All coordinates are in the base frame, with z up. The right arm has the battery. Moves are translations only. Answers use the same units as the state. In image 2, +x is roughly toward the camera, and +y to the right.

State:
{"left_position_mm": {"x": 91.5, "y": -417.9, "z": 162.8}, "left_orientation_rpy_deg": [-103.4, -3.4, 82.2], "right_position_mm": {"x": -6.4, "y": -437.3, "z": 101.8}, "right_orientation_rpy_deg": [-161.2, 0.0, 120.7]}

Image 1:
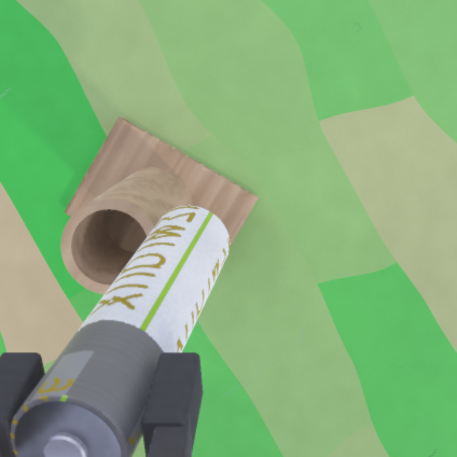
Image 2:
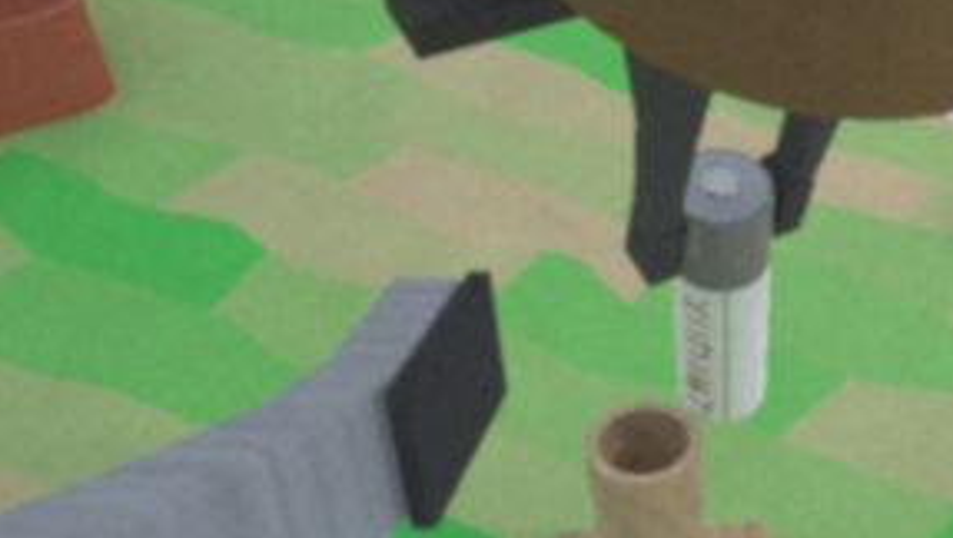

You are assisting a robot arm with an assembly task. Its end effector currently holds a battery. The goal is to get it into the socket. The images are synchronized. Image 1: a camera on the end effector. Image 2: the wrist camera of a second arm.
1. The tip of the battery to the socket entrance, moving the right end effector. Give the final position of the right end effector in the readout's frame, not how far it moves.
{"x": 6.3, "y": -453.7, "z": 99.3}
